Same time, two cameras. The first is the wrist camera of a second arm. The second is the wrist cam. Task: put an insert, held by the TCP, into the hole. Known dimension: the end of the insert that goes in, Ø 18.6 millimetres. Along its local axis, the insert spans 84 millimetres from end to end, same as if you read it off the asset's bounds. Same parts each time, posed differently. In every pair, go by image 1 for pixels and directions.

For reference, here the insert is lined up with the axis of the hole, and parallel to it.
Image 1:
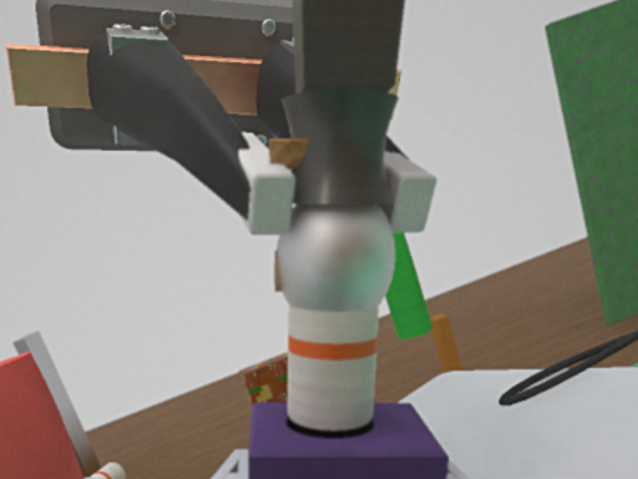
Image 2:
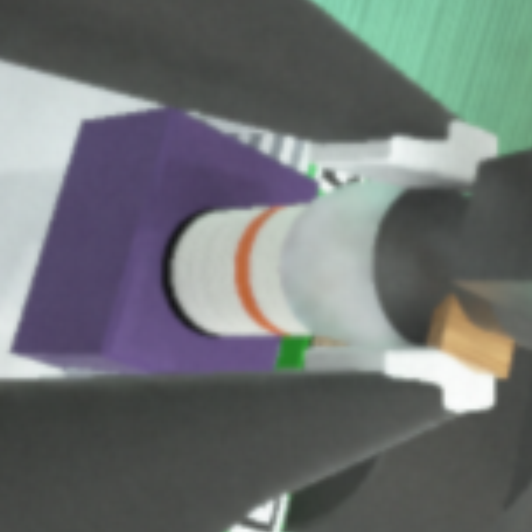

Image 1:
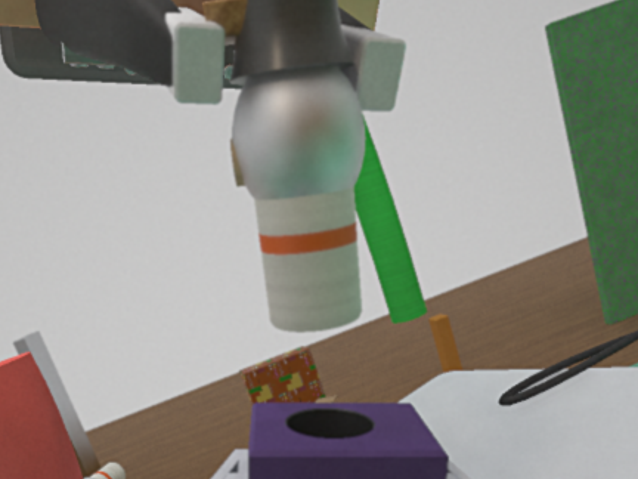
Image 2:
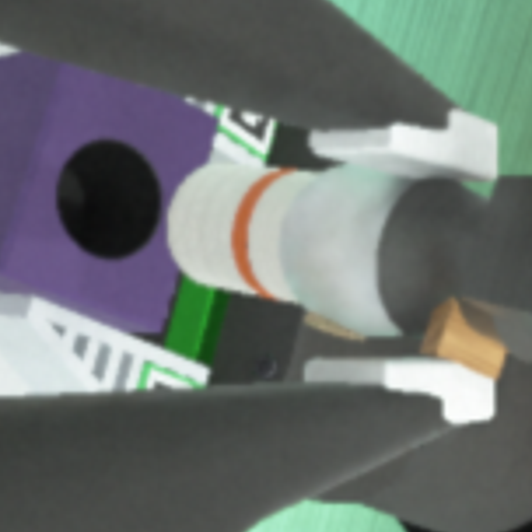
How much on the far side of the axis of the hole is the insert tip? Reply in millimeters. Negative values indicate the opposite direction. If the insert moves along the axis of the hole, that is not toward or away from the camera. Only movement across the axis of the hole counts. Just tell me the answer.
-4.1
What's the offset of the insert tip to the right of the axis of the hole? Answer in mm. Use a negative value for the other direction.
-3.4
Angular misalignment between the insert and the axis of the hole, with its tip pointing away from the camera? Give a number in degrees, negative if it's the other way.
5
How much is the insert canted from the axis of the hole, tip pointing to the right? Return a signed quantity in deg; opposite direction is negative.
7

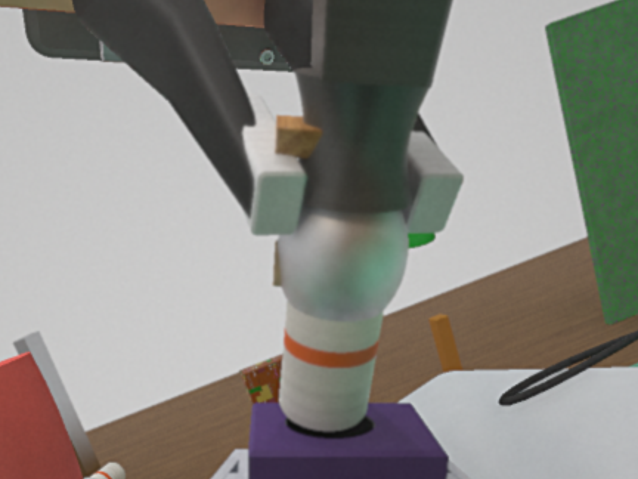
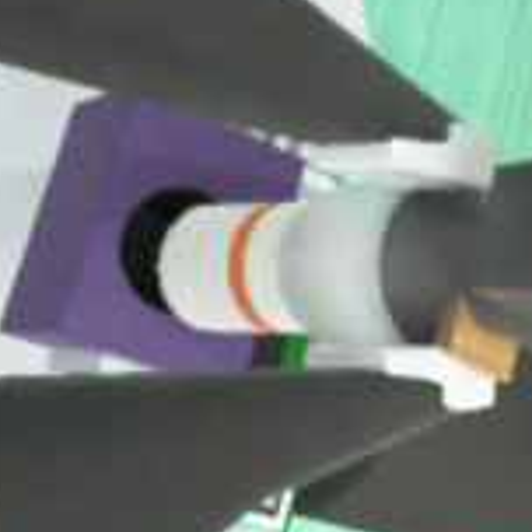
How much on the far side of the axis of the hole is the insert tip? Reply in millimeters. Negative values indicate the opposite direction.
-2.9
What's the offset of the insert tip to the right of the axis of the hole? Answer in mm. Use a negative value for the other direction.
-1.6
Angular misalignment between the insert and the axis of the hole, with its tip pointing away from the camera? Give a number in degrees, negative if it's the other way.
15
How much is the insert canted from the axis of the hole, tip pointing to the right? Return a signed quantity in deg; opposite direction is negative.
-5

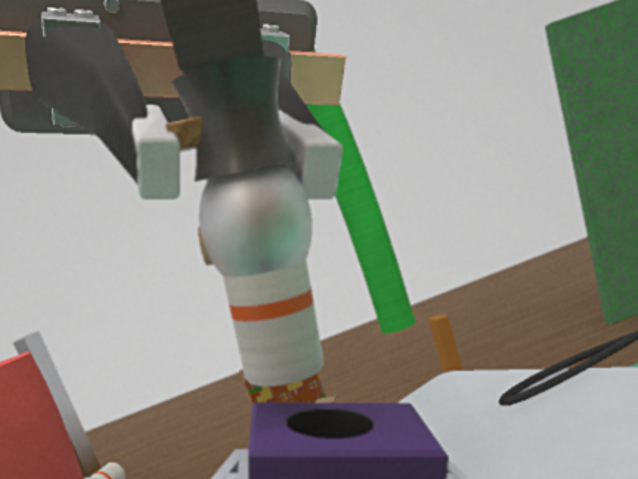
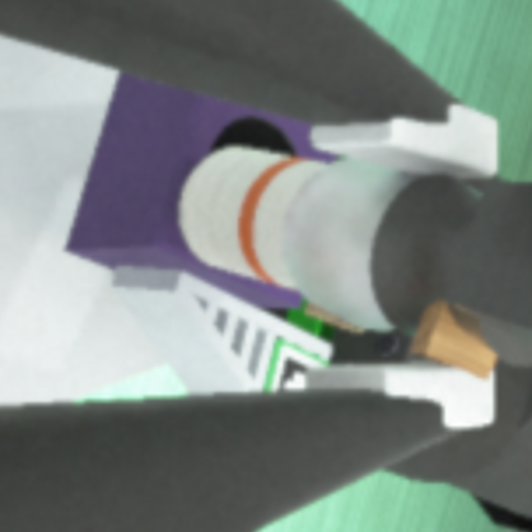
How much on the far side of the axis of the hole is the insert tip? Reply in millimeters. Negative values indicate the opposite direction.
9.2
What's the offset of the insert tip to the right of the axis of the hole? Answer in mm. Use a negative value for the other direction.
-10.4
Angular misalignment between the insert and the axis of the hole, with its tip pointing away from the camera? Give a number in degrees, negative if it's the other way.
3
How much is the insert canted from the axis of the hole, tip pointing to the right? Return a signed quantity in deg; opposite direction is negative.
11

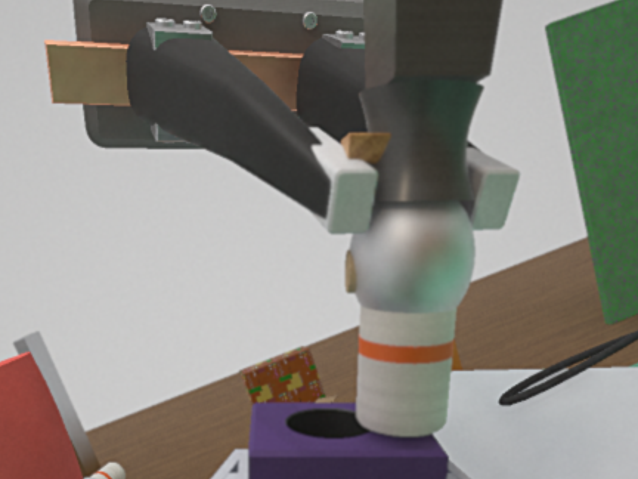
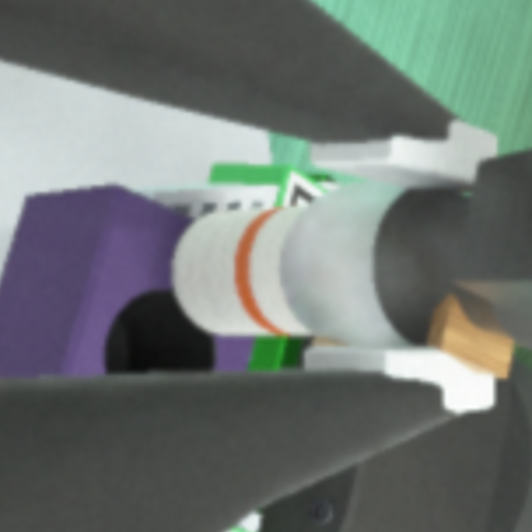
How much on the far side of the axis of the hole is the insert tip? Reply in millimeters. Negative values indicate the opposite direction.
-2.4
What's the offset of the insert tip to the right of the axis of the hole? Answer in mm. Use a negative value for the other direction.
15.1
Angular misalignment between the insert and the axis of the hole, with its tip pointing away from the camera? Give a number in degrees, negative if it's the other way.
0
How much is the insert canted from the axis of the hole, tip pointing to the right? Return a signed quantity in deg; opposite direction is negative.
1
